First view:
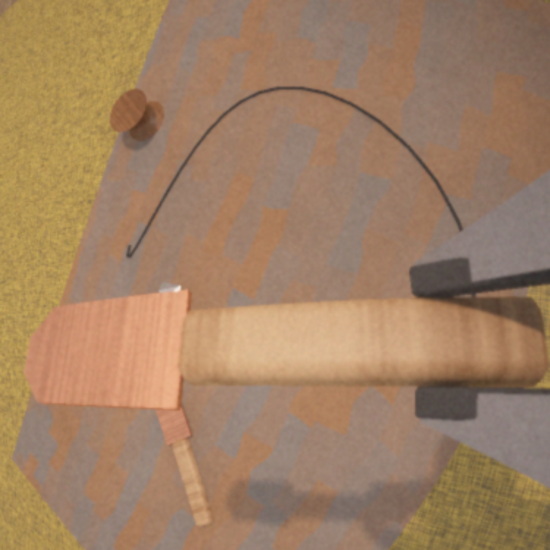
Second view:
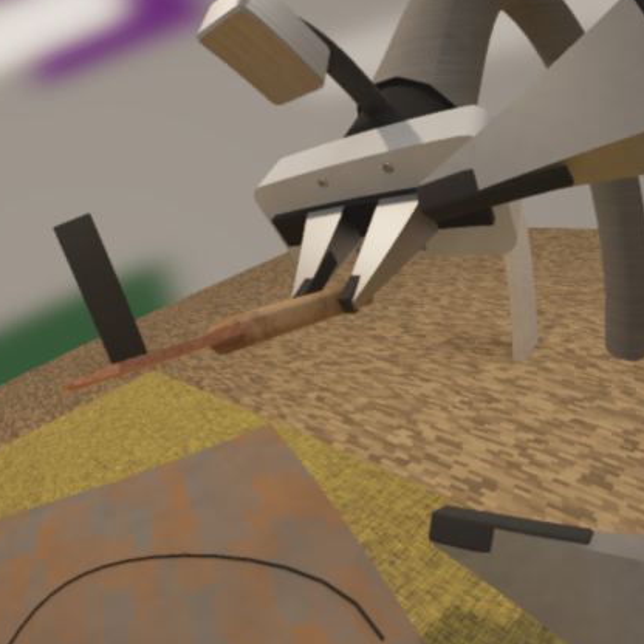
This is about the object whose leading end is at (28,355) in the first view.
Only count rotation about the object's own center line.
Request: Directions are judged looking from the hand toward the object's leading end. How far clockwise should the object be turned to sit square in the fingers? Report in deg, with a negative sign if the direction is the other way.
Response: -15
